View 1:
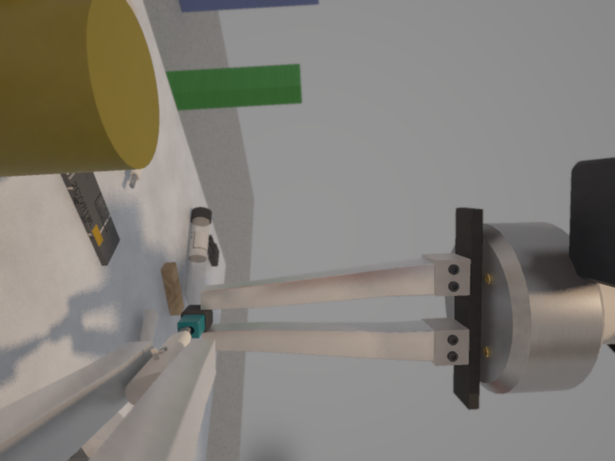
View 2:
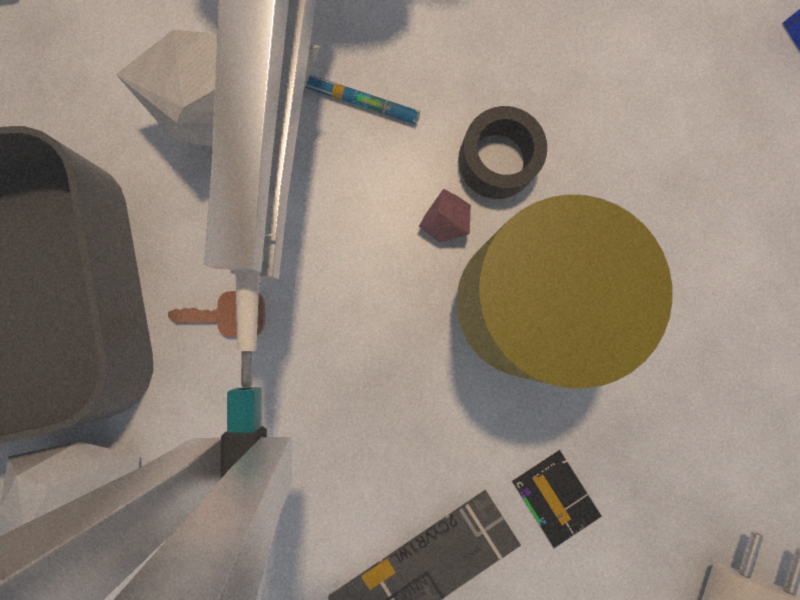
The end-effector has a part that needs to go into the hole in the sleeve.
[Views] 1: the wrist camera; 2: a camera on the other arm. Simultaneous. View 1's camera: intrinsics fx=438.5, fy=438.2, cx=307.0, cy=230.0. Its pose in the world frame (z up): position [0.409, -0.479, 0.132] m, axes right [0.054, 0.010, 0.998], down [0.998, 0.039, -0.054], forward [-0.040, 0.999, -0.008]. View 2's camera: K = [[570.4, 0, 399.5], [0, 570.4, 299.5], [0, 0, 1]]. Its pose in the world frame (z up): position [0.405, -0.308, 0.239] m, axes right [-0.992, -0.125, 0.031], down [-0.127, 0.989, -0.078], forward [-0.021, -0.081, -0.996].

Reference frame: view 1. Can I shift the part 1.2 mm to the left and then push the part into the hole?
No. That move goes the wrong way. Tilt the part's rear end 4 degrees to the left, pivoting on its tip. Turn it 17 degrees clockwise, as seen from its rear end. Shift the part 1.2 mm to the right. Then guide it straight in.
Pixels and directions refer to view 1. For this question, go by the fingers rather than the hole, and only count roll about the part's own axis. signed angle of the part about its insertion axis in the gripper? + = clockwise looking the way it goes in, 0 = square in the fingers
-17°
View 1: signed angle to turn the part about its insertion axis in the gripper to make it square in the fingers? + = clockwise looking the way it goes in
+17°
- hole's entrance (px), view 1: (188,330)
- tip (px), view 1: (184,330)
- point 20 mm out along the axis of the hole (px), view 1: (175,347)
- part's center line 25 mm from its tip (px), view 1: (172,351)
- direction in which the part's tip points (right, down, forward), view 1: [-0.09, -0.07, 0.99]
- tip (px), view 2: (246,385)
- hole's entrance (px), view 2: (244,388)
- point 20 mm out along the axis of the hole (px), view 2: (244,317)
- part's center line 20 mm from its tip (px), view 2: (247,314)
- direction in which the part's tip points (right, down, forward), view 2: [-0.01, 1.00, 0.02]
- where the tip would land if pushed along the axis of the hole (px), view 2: (246,388)
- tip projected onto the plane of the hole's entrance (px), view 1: (185,330)
